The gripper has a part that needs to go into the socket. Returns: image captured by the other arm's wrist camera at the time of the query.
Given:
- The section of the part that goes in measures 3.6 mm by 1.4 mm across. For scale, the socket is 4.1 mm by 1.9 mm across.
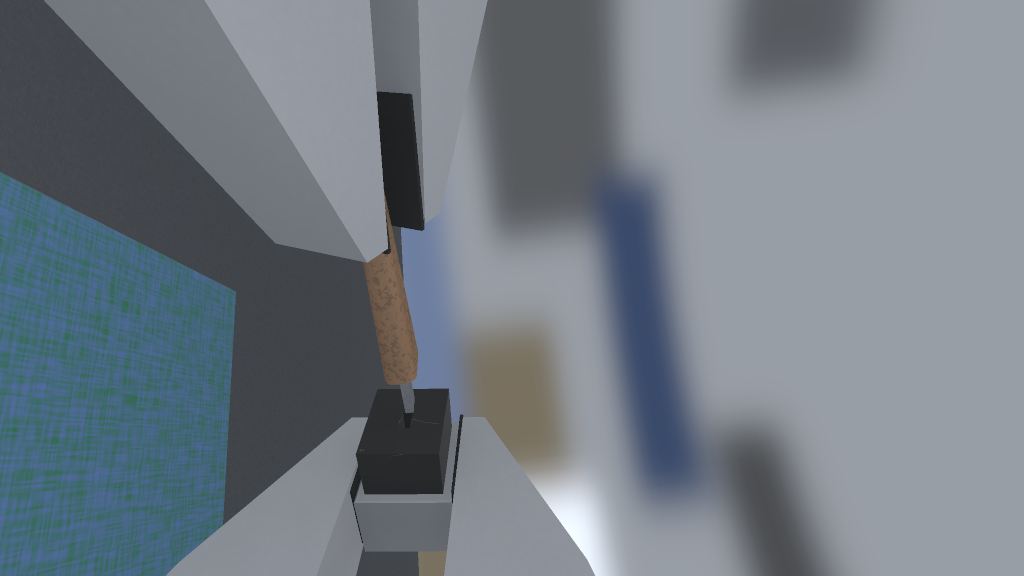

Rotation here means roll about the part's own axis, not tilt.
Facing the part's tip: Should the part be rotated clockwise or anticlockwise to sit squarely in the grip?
Anticlockwise
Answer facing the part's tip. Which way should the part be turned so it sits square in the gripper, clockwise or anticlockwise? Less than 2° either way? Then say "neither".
Anticlockwise
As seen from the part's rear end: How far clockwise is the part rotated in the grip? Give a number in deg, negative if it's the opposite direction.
-30
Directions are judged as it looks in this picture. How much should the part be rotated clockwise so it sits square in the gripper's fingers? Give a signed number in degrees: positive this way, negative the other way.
+30
